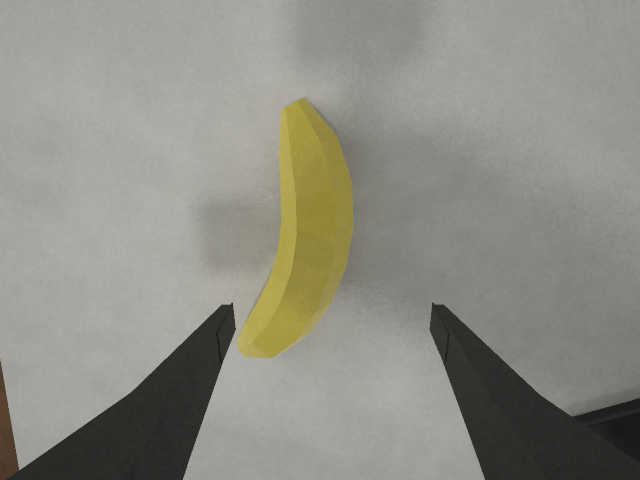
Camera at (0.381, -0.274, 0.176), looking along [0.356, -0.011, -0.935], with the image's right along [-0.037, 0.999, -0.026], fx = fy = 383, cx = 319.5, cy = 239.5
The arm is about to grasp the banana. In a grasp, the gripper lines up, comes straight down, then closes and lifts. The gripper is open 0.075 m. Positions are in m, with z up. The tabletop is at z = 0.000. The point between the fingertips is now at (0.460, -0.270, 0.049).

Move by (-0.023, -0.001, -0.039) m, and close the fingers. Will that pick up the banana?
Yes
